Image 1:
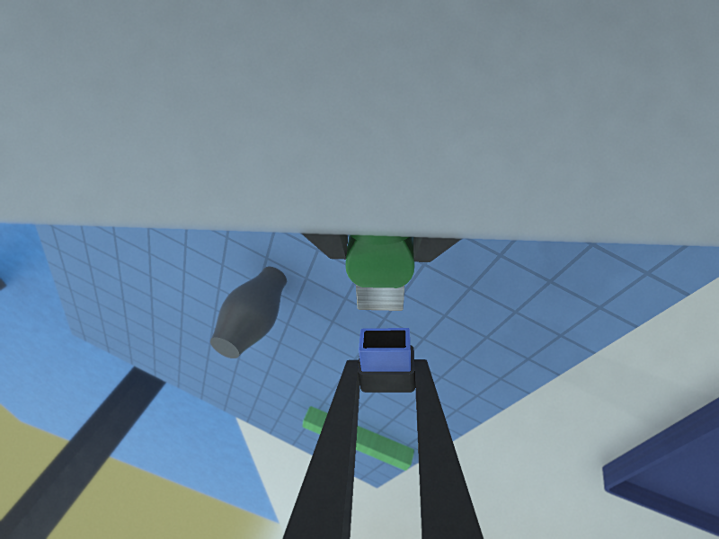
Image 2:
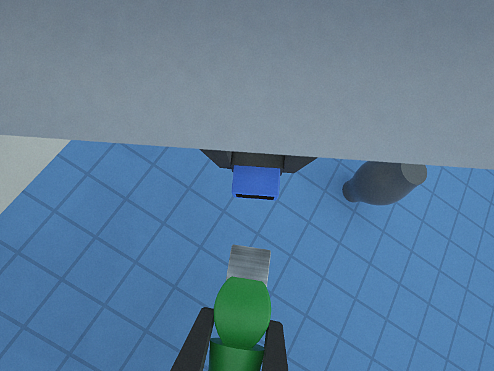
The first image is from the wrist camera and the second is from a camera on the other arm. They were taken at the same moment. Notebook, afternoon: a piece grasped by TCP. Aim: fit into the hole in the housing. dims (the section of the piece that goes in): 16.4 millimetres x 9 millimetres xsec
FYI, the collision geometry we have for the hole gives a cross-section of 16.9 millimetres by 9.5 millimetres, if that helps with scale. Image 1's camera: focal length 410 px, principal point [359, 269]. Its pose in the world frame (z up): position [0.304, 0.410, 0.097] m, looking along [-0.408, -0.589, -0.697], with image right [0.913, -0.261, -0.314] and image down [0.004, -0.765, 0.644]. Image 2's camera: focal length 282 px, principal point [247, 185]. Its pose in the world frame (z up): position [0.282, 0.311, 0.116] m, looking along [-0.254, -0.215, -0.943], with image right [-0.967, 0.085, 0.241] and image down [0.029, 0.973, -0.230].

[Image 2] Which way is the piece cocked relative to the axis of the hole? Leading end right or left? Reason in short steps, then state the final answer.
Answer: Leading end at [251, 248]
30 mm back along its center line: [240, 326]
If it were straight, that would be at [245, 325]
The difference has a component of 5.4 px left
At about 2.55 px/mm, that's 5.4 / 2.55 = 2.1 mm
Its rear end leans asin(2.1 / 30) = 4° that way, so its leading end points right
Answer: Right
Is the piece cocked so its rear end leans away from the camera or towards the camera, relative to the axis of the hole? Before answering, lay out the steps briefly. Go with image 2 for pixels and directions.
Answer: If it were straight, the piece would be seen about 91° from end-on
It's seen about 83° from end-on
Its rear end leans 91 - 83 = 8° towards the camera, so its leading end points away from the camera
Answer: Towards
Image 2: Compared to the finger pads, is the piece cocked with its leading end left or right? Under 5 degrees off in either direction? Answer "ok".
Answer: ok
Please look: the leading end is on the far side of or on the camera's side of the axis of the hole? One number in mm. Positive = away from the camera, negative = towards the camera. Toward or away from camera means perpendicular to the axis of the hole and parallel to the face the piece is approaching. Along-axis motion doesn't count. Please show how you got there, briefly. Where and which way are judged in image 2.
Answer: Image 2: leading end at [251, 248], hole at [254, 197]
Image 1: leading end at [380, 301], hole at [384, 339]
Let g be the gap along the axis, d the offset away from image 2's camera, and s the offset to the right in image 2
s ≈ 0.1 mm
In image 2 it looks 21.7 mm out along the axis: 0.99 g + 0.16 d = 21.7
In image 1 it looks 13.7 mm out along the axis: 0.68 g + 0.73 d + 0.06 s = 13.7
Solving: g = 22.2 mm, d = -2.0 mm
Answer: -2.0
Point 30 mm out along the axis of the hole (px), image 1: [379, 280]
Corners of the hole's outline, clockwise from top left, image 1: [364, 330], [405, 330], [406, 347], [362, 348]
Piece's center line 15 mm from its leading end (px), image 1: [380, 272]
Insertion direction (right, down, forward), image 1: [0.10, 0.79, 0.60]
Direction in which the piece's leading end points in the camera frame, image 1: [0.04, 0.69, 0.72]
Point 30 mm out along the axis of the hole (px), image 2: [249, 266]
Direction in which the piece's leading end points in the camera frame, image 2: [0.15, -0.93, 0.33]
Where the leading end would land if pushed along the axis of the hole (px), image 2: [255, 196]
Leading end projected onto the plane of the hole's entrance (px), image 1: [384, 343]
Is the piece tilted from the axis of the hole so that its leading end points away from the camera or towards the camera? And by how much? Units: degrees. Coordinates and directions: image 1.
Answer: 9 degrees away
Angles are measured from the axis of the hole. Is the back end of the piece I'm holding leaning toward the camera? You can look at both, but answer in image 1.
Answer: Yes.
